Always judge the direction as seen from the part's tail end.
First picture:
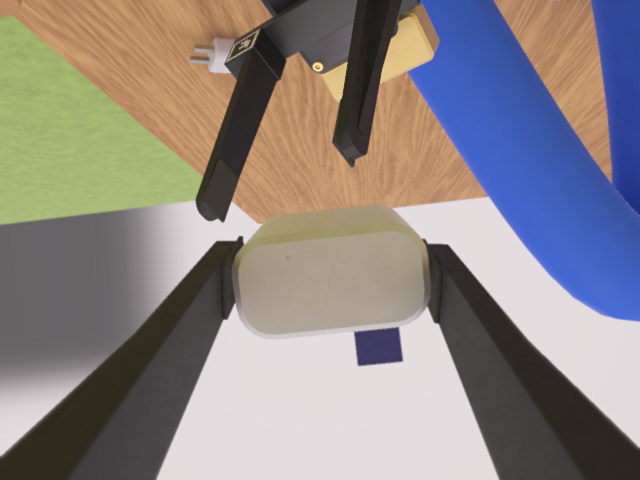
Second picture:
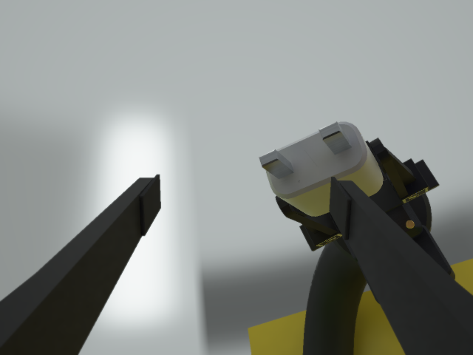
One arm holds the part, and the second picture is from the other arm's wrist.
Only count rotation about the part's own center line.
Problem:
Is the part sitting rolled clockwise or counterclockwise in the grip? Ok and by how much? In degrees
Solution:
Counterclockwise, 7°

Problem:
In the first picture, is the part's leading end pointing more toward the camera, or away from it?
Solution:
Away

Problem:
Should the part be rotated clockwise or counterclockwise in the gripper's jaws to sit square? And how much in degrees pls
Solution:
Clockwise, 7°
